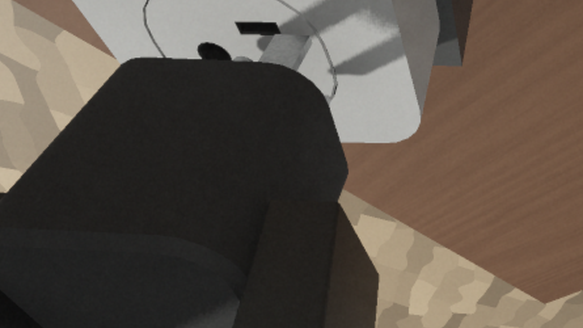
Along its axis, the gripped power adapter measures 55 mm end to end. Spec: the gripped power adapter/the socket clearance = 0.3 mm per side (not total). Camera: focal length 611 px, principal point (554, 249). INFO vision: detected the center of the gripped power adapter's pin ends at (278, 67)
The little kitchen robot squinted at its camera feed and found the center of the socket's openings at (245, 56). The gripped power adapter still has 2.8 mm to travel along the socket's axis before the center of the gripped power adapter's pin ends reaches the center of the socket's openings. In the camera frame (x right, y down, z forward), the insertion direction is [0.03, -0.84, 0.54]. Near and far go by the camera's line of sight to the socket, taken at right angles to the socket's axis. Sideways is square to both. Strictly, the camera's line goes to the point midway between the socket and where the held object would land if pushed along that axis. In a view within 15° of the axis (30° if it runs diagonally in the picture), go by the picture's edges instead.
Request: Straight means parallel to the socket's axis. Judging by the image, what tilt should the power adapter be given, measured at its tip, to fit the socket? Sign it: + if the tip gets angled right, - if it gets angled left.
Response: -5°
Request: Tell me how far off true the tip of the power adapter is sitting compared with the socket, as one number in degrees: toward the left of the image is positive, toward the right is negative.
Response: -5°
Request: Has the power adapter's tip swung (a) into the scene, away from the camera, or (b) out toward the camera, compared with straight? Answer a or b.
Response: a
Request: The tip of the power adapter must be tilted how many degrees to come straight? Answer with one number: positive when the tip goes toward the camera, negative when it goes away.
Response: +6°
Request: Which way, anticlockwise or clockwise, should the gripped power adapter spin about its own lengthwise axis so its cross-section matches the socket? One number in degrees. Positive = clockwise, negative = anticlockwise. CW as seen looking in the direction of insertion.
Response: -1
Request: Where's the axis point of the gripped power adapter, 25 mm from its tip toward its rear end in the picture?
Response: (225, 155)
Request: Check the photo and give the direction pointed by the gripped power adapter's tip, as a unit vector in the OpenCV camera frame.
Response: [0.05, -0.76, 0.65]
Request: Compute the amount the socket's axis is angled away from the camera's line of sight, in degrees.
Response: 47
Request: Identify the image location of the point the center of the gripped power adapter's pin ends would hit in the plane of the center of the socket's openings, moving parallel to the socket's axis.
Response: (282, 57)
